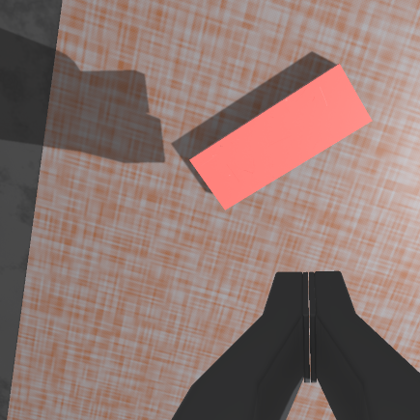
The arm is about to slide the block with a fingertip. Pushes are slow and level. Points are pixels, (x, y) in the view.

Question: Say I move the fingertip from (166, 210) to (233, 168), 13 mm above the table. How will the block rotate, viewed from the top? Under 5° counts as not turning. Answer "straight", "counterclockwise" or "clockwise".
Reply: straight
